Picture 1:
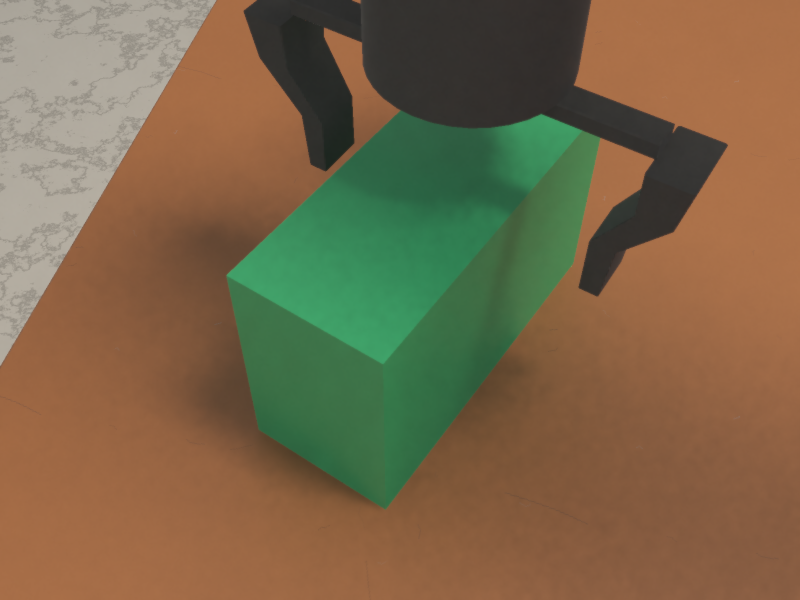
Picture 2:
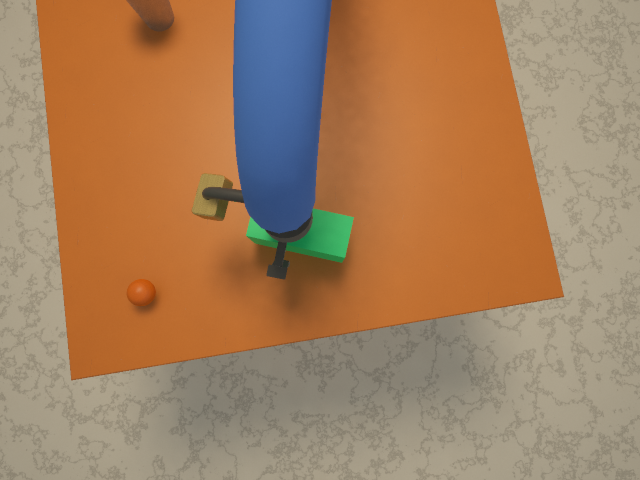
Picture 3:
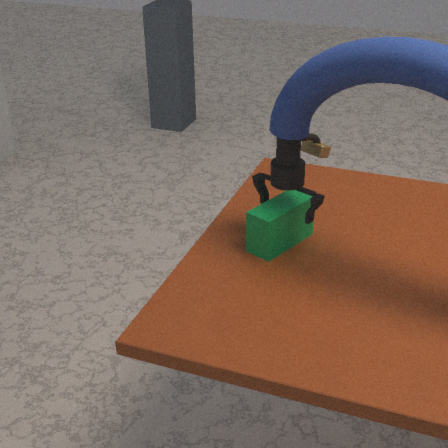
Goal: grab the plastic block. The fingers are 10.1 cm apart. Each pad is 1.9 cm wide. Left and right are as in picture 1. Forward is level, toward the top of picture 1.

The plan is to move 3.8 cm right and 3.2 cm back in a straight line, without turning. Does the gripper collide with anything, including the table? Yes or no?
Yes
